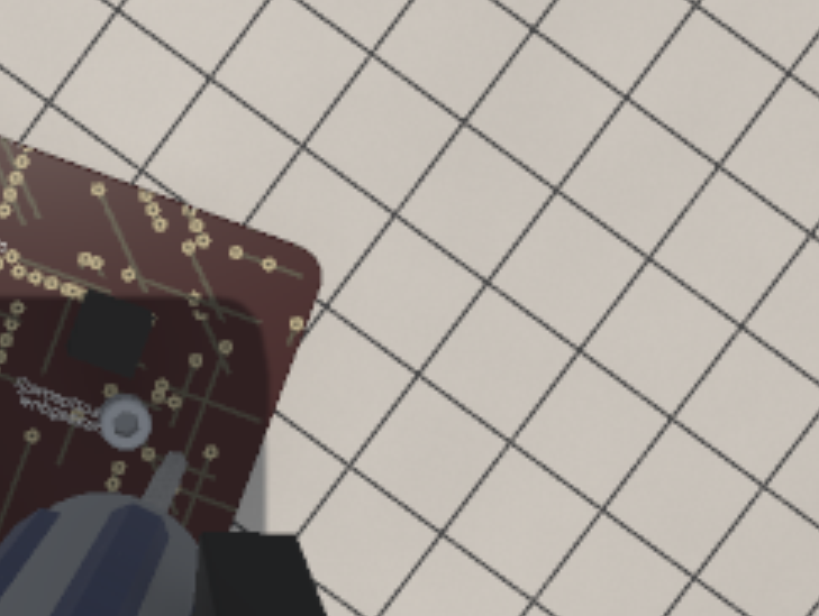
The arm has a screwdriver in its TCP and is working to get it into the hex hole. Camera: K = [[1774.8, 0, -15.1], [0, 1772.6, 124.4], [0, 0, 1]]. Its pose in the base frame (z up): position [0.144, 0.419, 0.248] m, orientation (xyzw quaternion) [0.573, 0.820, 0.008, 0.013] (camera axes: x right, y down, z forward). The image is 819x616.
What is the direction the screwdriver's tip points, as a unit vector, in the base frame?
[-0.04, 0.18, -0.98]

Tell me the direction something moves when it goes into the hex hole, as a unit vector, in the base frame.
[0.00, 0.00, -1.00]

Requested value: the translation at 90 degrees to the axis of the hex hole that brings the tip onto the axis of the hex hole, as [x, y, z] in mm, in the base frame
[-0.9, -6.6, 0.0]

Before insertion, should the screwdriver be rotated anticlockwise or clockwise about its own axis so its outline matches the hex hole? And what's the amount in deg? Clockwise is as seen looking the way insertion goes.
Hard to tell from this view: somewhere between 45° clockwise and 12° clockwise. I'd look again from closer, or from another side.

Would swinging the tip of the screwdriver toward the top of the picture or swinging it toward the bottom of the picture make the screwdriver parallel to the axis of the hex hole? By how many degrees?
1° up

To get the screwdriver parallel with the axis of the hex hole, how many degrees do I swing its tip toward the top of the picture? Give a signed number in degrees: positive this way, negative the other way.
1

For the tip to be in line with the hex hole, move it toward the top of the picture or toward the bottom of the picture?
Up

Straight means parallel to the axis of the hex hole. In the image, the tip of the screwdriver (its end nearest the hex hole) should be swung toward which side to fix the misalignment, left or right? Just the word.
left

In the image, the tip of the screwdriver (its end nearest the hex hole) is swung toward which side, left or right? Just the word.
right

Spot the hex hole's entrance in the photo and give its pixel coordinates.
(126, 425)

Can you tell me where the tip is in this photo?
(175, 462)

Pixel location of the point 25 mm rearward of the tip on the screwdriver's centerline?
(155, 503)

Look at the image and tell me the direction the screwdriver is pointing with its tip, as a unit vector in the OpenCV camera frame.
[0.20, -0.01, 0.98]

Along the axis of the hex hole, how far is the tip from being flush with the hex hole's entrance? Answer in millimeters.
Unclear when looking along the axis: roughly 0 to 20 mm. A side view would settle it.

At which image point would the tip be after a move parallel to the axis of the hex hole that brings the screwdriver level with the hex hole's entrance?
(169, 448)

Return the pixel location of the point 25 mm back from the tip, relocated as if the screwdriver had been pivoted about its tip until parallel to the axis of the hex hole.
(195, 509)

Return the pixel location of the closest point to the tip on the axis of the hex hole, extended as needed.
(130, 438)
